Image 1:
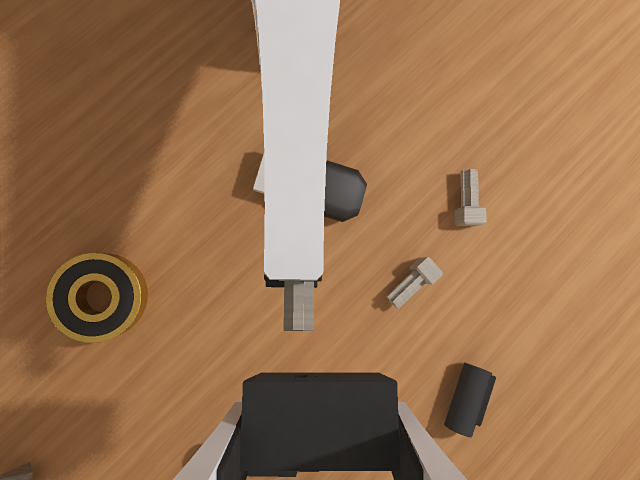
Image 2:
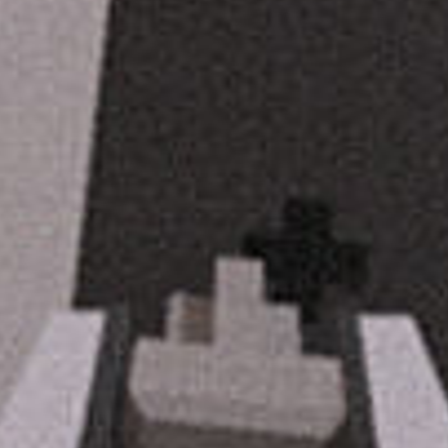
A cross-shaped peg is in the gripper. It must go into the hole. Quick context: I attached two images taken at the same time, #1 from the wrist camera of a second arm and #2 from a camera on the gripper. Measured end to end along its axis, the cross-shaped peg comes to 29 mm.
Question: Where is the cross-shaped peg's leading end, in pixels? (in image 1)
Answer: (298, 330)
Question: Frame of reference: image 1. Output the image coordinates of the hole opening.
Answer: (299, 376)
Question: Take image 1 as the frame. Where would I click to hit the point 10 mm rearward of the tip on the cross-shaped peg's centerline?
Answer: (299, 294)
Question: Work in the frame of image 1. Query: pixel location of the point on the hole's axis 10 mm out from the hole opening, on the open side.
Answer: (300, 337)
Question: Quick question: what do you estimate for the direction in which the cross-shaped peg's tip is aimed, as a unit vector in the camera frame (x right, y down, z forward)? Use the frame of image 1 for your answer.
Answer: [0.00, 0.97, -0.23]
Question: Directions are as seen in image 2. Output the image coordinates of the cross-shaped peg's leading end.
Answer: (231, 322)
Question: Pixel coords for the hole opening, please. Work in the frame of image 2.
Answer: (303, 262)
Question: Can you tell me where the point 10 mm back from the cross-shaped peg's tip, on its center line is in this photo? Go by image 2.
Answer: (230, 380)
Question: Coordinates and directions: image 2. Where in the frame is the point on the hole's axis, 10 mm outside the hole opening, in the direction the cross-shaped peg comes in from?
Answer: (307, 311)
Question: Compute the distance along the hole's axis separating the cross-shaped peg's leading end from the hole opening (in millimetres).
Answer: 11.9
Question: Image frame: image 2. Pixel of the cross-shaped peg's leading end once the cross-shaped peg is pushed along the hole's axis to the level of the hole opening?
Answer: (233, 263)
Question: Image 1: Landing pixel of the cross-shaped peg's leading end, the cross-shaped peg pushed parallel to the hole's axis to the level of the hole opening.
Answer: (298, 375)
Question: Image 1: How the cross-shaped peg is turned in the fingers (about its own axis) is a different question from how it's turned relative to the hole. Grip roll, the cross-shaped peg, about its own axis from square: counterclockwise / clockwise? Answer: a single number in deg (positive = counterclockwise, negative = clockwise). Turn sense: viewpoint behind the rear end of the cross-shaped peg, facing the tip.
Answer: -5
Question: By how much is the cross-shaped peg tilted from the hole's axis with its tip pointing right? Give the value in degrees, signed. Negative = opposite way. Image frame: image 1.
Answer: 0
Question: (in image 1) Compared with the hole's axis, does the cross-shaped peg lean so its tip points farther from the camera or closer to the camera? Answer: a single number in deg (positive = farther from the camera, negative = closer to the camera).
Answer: 0
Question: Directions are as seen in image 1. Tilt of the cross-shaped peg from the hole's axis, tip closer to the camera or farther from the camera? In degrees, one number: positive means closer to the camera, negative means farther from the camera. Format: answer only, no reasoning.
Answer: 0
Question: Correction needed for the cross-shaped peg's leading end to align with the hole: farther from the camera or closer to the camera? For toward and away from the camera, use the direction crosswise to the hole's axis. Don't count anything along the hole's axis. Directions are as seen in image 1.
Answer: Closer
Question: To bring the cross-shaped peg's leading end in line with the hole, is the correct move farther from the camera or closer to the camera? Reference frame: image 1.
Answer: Closer
